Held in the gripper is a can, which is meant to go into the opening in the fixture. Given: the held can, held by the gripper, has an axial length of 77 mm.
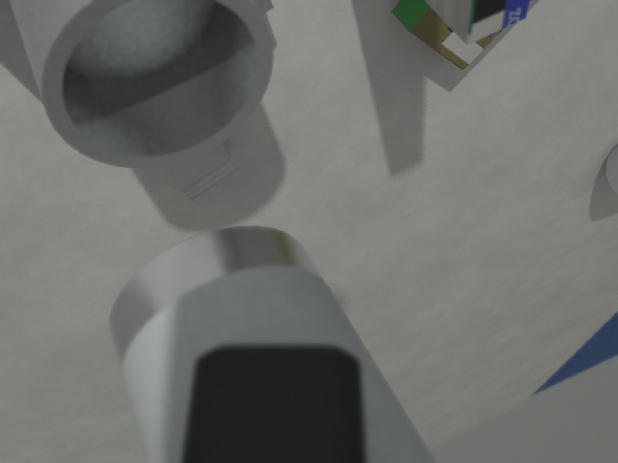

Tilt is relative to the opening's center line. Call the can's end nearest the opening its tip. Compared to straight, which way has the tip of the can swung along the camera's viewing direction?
Away from the camera
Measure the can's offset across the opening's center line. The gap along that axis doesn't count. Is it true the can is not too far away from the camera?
No
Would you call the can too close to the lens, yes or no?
No
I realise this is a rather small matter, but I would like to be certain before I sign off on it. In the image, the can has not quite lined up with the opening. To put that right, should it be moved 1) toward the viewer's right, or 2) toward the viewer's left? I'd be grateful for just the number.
1
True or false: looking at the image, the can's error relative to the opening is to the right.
False
